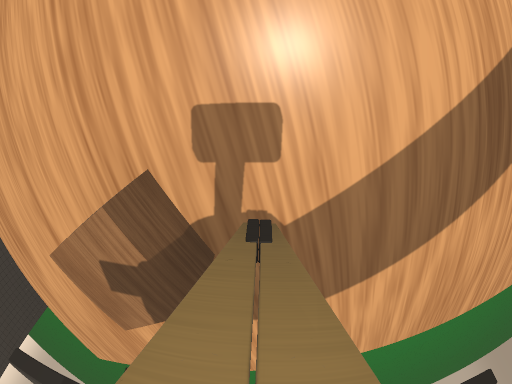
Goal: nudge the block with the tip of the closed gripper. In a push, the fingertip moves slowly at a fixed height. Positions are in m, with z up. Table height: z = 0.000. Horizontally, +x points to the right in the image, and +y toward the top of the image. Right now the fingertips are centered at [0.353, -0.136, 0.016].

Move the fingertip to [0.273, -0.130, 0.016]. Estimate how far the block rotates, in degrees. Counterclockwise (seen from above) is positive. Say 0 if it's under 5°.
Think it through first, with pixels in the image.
The push goes from [259, 229] to [114, 212].
In the image, it goes mostly left.
The center of mass is at [131, 257]. Projected to the push's height, it's at [136, 250].
The push's line passes above the center of mass.
Pushing left, above the center of mass, turns it counterclockwise.
Answer: 42
